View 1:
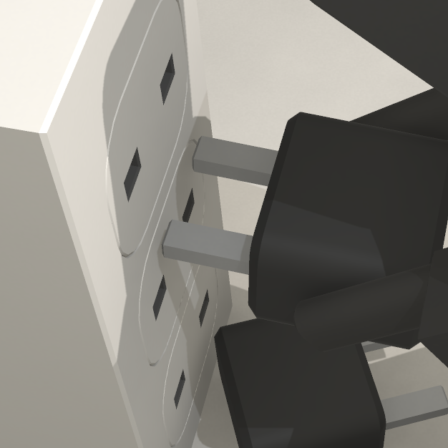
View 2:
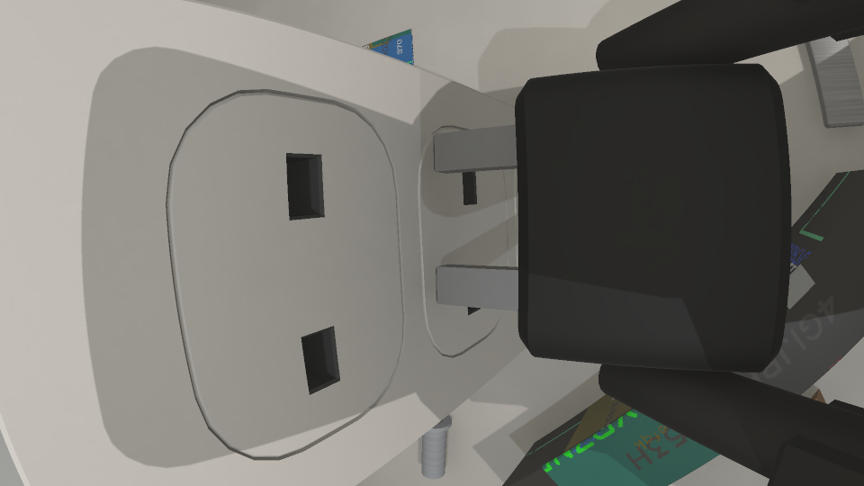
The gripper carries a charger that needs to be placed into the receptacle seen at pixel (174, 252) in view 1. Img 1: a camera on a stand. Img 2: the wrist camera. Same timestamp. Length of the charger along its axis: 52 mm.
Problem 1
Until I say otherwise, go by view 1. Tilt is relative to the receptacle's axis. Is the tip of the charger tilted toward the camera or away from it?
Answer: toward
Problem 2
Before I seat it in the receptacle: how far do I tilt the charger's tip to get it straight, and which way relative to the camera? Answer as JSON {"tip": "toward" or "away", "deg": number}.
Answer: {"tip": "away", "deg": 2}
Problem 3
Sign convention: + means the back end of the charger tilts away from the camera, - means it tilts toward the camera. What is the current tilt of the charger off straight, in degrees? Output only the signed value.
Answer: +2
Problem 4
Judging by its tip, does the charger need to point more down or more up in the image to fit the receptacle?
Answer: down
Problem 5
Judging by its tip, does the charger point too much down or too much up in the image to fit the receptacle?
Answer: up
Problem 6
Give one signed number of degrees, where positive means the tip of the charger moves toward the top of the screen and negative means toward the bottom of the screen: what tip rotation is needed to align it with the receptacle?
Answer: -2
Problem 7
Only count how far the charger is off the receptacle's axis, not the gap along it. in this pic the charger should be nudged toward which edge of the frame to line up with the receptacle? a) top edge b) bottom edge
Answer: b
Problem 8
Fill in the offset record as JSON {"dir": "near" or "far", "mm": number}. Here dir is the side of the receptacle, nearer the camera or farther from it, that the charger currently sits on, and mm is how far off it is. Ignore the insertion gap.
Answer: {"dir": "near", "mm": 8.9}
